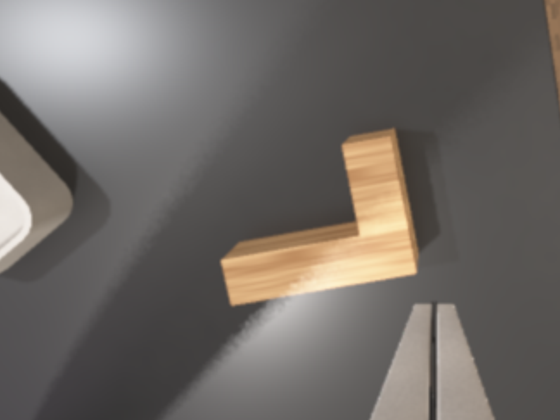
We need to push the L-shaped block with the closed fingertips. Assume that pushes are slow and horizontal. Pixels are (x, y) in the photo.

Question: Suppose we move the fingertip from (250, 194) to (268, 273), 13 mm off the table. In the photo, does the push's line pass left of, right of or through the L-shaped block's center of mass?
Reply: Left of it

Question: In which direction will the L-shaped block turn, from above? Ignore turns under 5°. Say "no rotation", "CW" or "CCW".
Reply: CCW
